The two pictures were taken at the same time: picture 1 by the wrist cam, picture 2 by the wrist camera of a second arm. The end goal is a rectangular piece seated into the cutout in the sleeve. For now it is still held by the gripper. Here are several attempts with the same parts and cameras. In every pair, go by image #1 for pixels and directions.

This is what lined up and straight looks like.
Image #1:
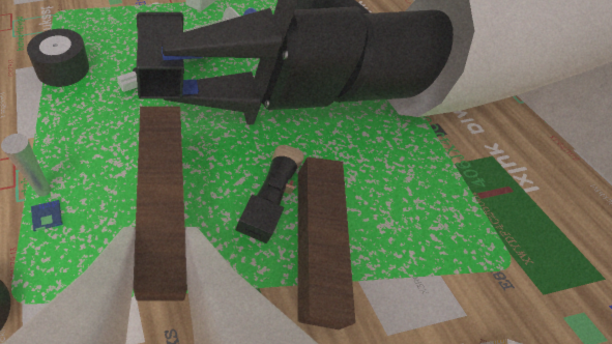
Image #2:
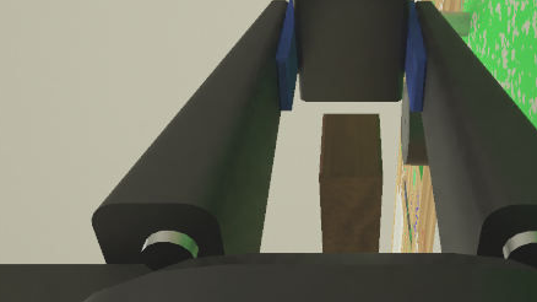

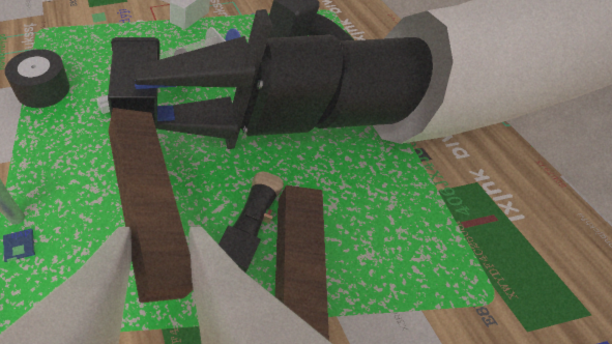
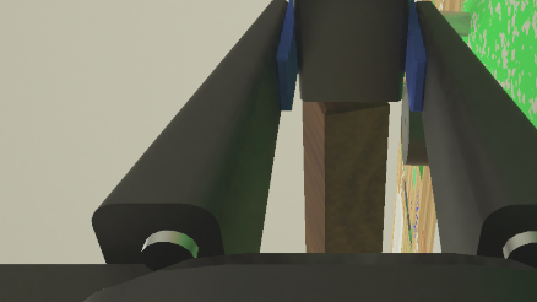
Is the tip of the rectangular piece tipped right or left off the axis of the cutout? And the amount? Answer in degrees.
left, 12°
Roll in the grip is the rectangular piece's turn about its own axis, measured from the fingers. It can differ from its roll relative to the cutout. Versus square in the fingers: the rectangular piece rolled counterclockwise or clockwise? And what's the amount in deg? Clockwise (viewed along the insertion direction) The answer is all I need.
clockwise, 18°
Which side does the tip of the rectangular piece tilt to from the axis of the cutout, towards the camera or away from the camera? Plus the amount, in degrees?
away, 2°
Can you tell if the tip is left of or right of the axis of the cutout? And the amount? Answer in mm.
left, 2 mm
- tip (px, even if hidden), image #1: [129, 120]
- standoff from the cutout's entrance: 9 mm

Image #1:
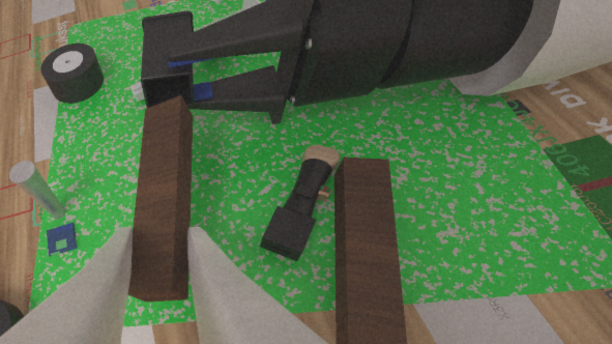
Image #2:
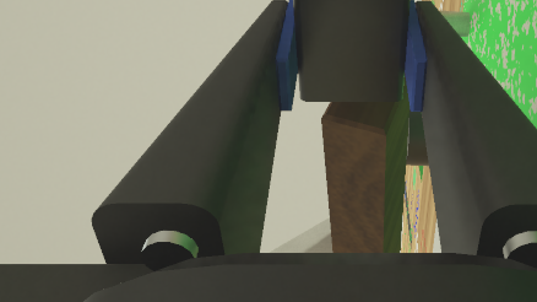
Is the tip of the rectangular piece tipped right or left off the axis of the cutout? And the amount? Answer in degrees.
right, 3°
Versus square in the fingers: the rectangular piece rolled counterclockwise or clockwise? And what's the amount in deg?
counterclockwise, 29°
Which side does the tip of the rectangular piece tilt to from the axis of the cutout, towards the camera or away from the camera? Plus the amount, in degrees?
towards, 2°
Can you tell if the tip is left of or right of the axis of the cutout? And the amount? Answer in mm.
right, 1 mm
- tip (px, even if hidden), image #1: [169, 111]
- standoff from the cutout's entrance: 10 mm

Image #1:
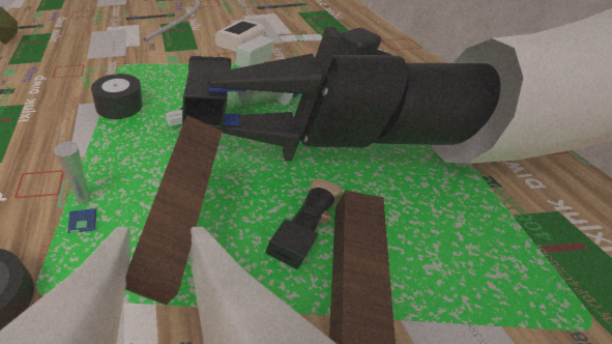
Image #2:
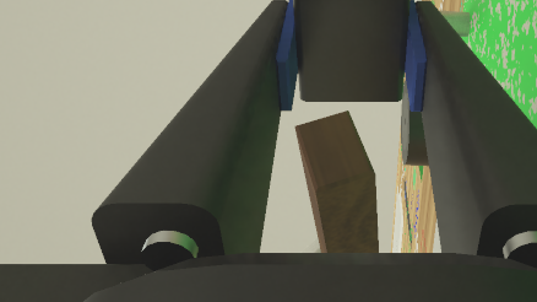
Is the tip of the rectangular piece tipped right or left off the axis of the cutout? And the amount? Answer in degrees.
right, 7°
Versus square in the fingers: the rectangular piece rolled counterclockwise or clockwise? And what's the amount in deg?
clockwise, 16°
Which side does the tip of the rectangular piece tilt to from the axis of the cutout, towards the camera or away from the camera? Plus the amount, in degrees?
towards, 4°
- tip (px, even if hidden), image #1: [199, 132]
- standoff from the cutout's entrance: 31 mm

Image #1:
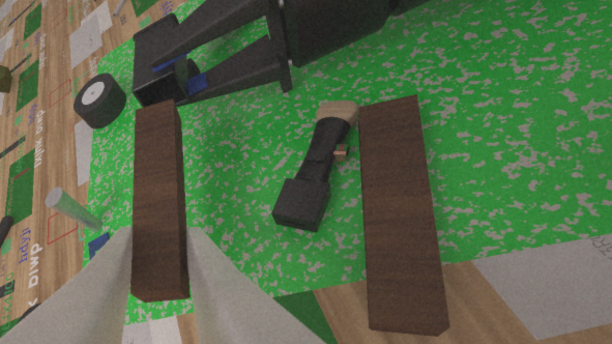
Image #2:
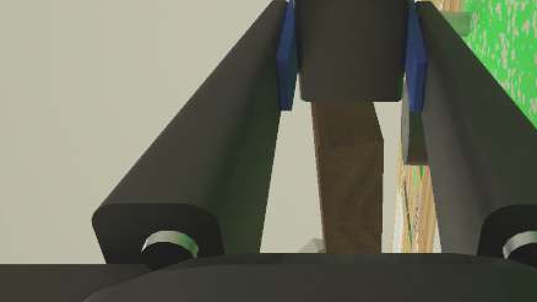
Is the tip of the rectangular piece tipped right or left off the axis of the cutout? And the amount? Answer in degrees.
left, 1°
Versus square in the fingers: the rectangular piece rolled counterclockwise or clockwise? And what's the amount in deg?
counterclockwise, 19°
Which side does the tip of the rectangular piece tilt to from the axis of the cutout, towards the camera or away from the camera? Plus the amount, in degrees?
towards, 1°
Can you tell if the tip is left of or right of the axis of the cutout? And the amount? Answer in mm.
left, 1 mm
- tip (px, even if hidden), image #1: [158, 113]
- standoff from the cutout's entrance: 17 mm

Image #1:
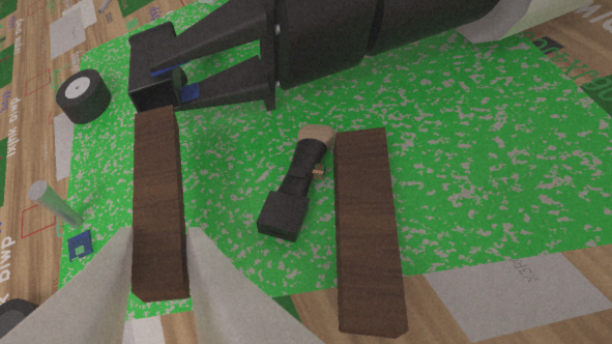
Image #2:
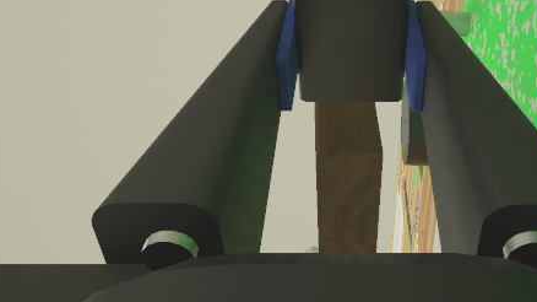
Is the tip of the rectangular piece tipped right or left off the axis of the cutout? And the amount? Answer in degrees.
left, 1°
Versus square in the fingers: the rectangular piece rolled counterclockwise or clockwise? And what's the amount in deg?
counterclockwise, 15°
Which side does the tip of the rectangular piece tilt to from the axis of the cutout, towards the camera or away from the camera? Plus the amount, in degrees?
away, 1°
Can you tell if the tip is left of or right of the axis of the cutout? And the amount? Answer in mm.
right, 1 mm
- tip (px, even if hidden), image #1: [157, 119]
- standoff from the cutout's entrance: 18 mm
